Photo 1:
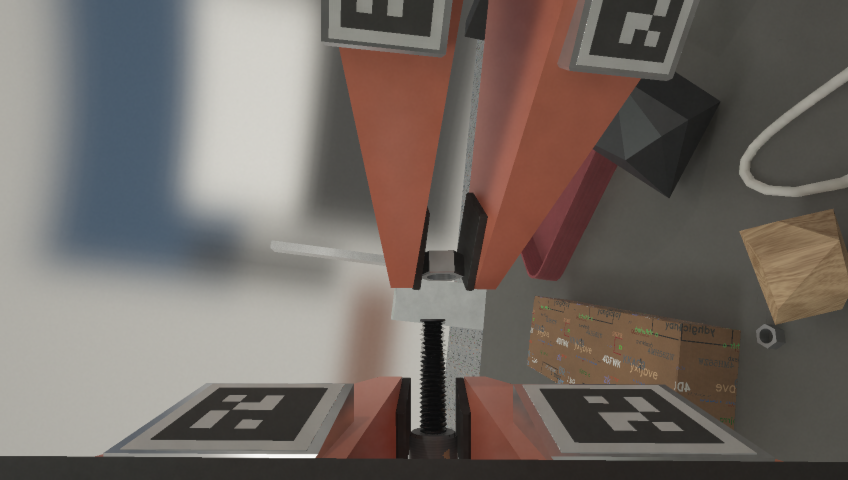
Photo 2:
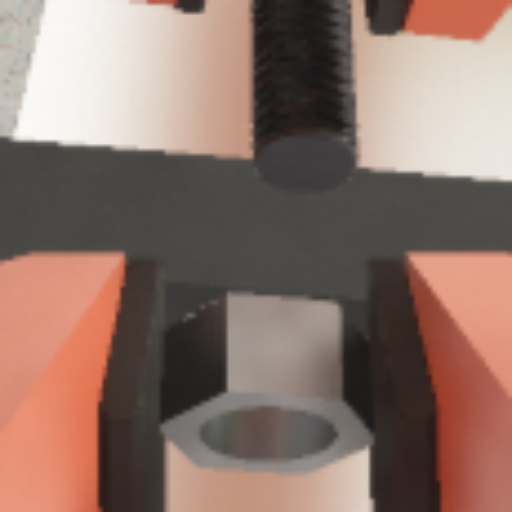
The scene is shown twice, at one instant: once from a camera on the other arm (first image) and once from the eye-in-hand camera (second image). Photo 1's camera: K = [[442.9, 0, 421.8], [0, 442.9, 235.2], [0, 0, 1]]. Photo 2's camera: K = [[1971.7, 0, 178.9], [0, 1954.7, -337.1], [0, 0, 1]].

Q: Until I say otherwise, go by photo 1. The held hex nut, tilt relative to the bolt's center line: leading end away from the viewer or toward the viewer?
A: Toward
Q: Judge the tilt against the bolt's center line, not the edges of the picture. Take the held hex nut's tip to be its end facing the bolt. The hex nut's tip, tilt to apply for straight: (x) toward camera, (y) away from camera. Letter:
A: y
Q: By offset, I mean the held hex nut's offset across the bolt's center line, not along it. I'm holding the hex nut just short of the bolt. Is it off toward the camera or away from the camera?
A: It's off away from the camera.
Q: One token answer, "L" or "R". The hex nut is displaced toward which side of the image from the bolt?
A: R
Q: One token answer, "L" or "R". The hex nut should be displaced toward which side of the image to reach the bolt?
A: L
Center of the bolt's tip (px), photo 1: (432, 319)
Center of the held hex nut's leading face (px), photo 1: (441, 277)
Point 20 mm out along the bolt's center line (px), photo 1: (432, 232)
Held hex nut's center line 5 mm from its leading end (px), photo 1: (440, 256)
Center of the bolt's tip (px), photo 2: (306, 164)
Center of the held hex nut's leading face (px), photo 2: (266, 335)
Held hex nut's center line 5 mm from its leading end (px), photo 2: (267, 432)
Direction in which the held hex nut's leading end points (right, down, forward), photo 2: [0.02, -0.73, 0.69]
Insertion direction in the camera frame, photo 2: [0.02, -0.65, 0.76]
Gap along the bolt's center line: 9.6 mm
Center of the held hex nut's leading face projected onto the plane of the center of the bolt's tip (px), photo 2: (264, 175)
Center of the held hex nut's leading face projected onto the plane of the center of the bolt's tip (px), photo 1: (441, 319)
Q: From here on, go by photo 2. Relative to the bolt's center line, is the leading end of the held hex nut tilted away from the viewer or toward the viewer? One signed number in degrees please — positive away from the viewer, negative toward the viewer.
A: -5.8
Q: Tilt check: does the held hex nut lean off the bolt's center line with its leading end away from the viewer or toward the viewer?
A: Toward
